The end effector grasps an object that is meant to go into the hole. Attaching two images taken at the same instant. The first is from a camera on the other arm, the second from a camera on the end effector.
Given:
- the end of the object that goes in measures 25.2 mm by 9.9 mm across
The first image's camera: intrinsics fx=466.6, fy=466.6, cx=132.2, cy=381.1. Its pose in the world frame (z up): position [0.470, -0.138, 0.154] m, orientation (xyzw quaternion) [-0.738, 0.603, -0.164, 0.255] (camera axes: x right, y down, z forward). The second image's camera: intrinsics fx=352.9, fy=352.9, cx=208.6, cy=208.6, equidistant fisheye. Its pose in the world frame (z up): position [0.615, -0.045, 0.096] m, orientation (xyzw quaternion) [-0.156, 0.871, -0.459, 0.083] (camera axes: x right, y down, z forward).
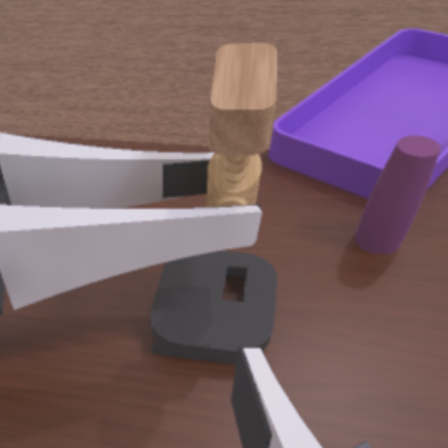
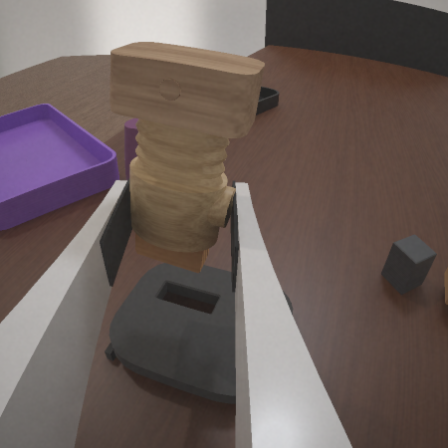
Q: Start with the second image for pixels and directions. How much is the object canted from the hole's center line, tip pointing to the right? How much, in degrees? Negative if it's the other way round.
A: -6
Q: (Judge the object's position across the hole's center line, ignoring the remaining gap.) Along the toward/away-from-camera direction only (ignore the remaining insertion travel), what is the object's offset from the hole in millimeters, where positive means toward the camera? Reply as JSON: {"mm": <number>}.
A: {"mm": 5.4}
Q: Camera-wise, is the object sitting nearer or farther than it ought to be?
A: nearer
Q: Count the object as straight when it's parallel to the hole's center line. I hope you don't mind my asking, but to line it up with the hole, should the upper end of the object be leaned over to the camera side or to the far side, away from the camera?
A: Far side
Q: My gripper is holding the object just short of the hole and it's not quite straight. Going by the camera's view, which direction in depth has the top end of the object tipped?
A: Toward the camera
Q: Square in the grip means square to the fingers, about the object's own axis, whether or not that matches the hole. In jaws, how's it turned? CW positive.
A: +15°
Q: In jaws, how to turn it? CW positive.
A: -15°
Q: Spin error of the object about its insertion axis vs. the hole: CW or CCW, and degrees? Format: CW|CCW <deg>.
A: CCW 3
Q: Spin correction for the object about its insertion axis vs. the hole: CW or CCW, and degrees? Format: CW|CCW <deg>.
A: CW 3
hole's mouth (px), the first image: (234, 282)
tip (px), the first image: (227, 231)
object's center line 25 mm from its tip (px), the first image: (232, 188)
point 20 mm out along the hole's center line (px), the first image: (239, 252)
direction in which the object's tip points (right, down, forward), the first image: [0.10, 0.47, 0.88]
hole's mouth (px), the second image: (187, 296)
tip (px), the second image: (171, 255)
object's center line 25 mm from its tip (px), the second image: (175, 200)
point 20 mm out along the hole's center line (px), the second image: (185, 263)
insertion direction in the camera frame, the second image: [0.00, 0.82, 0.57]
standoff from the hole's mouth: 29.9 mm
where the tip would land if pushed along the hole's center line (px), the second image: (177, 306)
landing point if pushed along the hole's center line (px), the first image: (221, 278)
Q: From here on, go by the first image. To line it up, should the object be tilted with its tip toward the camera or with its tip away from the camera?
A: Tilt it 7° with its tip toward the camera.
